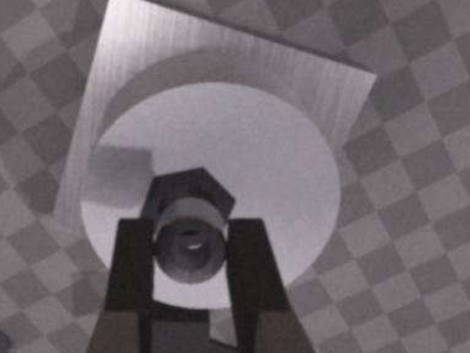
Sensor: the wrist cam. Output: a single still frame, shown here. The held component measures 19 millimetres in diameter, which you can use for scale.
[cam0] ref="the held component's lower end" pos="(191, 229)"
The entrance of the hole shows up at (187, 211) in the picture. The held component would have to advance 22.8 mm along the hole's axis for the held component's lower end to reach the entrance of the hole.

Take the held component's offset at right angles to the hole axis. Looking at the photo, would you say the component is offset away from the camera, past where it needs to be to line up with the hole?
No
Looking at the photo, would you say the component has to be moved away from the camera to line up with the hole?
Yes
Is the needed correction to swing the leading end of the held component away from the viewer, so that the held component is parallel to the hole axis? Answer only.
No
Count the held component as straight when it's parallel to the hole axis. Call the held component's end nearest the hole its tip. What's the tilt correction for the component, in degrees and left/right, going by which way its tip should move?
3° left
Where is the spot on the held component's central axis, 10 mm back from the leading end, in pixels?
(190, 243)
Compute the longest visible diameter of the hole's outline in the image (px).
58
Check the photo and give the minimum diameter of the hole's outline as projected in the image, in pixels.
50
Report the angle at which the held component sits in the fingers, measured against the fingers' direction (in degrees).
12
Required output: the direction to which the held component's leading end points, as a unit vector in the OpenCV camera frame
[0.06, -0.17, 0.98]
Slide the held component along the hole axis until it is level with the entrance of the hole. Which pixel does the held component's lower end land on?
(188, 189)
